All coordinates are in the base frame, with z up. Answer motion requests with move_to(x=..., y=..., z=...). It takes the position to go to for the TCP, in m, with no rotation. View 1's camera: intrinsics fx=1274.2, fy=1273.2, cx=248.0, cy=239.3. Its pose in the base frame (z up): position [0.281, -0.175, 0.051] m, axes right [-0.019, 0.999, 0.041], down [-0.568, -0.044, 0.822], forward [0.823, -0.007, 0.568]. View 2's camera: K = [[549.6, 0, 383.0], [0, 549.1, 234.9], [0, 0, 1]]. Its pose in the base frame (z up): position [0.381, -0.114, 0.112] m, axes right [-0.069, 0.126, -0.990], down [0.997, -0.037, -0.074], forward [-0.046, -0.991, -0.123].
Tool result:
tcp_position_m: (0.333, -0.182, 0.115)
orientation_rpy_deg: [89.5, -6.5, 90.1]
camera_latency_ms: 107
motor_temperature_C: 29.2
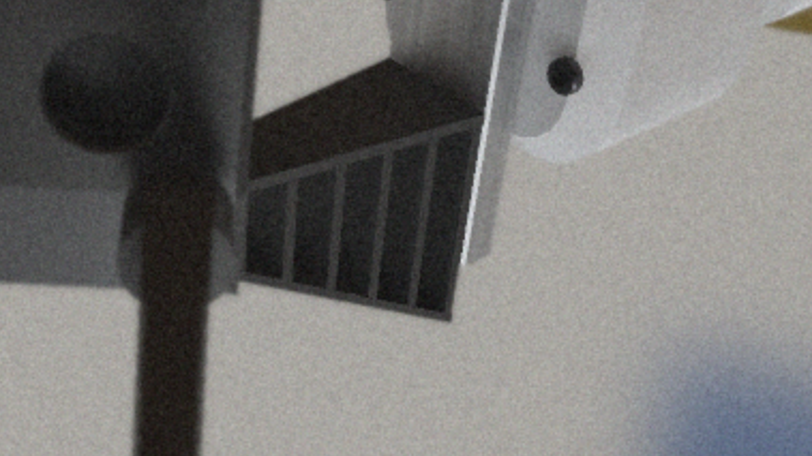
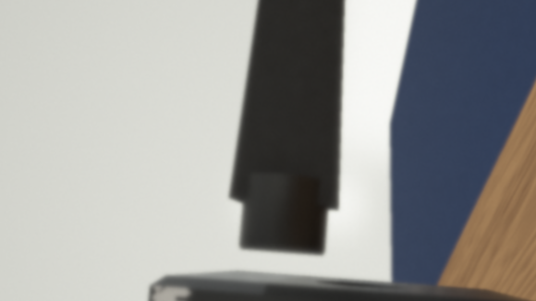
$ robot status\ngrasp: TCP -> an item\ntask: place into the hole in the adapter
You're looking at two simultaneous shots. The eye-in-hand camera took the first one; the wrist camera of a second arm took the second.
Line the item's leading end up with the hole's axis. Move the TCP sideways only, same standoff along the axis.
move_to(x=0.333, y=-0.188, z=0.105)
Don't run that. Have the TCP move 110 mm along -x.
move_to(x=0.223, y=-0.182, z=0.115)
